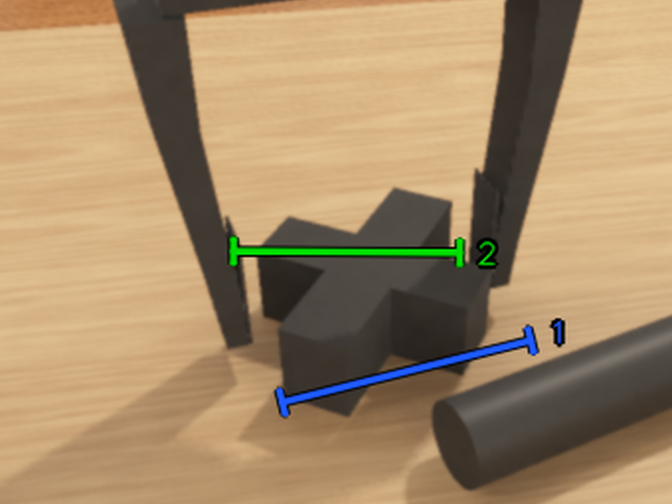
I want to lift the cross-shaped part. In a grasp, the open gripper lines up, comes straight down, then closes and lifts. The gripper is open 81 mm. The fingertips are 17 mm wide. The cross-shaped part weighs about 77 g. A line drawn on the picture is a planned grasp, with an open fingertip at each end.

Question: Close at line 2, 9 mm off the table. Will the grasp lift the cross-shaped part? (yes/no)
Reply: yes
